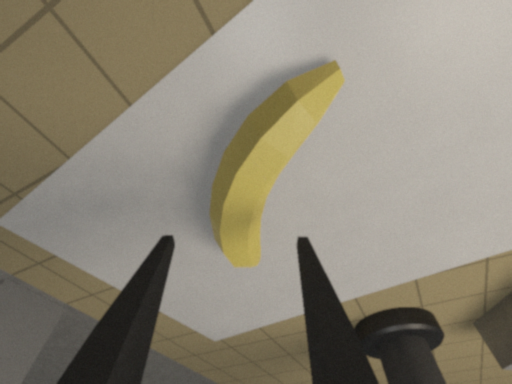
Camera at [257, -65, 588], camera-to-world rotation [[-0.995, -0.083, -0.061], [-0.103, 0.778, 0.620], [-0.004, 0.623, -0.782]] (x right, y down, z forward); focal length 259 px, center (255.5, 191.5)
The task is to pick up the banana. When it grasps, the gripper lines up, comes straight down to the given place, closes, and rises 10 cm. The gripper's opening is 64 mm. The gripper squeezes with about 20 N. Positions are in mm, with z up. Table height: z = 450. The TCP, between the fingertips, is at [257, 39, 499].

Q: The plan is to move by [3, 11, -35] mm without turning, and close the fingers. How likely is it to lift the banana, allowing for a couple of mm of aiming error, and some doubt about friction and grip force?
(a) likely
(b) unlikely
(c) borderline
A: c

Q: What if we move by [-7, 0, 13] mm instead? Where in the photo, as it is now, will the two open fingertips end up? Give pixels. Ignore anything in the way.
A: [181, 261] and [314, 262]

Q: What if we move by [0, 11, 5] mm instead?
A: [173, 259] and [293, 260]
